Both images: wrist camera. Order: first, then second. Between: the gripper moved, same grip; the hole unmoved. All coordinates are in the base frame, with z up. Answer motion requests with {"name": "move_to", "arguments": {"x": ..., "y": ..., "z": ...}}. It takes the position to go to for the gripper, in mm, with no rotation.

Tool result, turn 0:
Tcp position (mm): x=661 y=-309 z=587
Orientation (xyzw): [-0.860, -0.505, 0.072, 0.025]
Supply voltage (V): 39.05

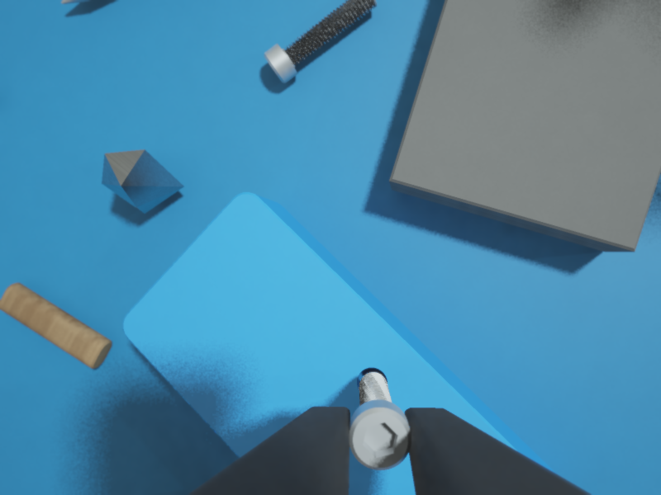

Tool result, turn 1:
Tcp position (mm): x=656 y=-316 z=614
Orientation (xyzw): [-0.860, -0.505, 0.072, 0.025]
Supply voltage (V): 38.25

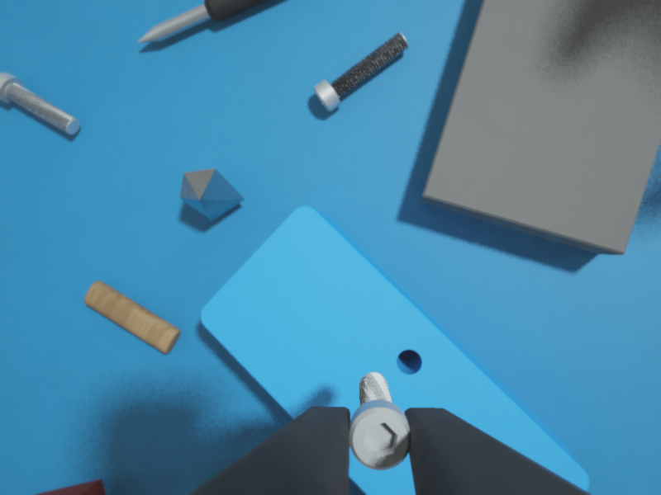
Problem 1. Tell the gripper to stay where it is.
{"name": "move_to", "arguments": {"x": 656, "y": -316, "z": 614}}

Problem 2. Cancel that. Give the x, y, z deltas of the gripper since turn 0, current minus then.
x=-5 y=-7 z=27
